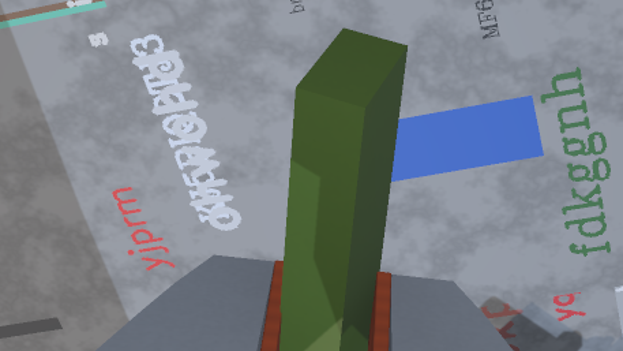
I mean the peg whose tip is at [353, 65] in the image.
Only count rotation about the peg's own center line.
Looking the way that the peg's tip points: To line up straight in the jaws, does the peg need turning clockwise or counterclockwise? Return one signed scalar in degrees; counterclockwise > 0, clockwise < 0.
-18.3
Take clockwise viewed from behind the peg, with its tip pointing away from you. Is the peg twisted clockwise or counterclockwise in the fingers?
counterclockwise
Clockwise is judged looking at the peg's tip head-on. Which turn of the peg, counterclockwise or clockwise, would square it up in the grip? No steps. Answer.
counterclockwise
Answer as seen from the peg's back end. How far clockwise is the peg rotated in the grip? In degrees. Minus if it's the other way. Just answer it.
-18.3
